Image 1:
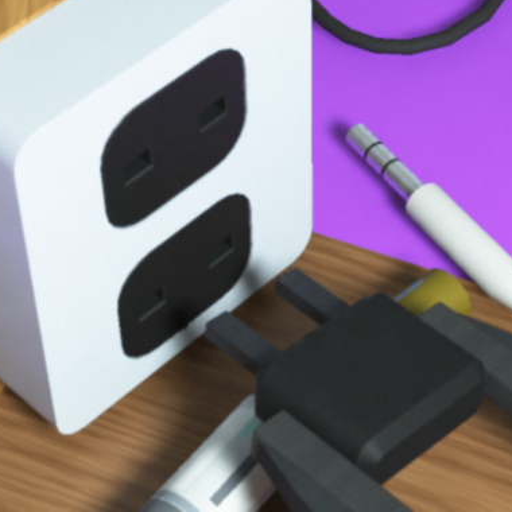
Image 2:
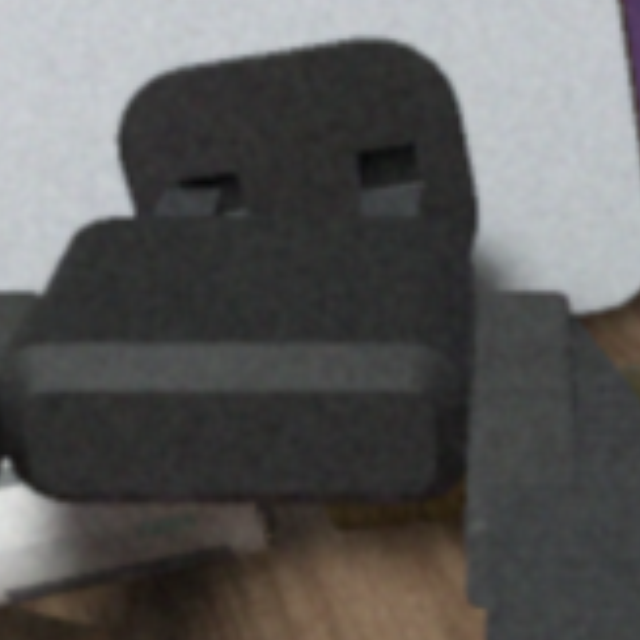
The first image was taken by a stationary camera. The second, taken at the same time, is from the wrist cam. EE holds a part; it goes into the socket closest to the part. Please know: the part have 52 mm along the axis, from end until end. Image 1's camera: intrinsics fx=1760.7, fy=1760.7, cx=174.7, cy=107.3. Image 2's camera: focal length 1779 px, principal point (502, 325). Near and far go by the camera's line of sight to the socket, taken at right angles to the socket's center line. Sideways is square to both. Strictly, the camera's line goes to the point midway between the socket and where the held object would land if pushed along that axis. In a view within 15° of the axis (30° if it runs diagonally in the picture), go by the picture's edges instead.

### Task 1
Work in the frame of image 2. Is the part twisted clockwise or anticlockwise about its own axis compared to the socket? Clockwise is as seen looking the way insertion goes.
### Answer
clockwise
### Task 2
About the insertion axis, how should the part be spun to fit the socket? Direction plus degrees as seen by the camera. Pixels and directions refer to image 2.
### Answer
CCW 10°
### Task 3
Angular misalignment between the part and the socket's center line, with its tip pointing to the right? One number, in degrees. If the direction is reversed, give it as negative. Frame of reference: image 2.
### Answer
0
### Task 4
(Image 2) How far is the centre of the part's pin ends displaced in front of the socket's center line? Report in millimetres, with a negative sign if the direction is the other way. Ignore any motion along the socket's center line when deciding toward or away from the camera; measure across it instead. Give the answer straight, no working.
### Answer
5.0
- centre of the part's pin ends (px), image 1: (249, 300)
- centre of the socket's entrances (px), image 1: (187, 276)
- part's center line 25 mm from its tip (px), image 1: (333, 362)
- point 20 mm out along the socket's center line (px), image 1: (250, 323)
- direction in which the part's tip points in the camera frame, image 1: [-0.69, -0.47, 0.55]
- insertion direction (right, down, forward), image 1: [-0.69, -0.47, 0.55]
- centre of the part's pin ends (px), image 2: (293, 204)
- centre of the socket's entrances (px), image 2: (300, 183)
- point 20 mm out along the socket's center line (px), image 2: (282, 251)
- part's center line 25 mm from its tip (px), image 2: (267, 304)
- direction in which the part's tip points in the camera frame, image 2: [0.00, -0.46, 0.89]
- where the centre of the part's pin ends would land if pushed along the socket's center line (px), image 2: (309, 146)
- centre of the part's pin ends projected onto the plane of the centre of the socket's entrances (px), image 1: (193, 258)
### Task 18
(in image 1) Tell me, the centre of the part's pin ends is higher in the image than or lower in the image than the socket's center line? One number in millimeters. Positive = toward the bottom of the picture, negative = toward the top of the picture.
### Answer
-4.1
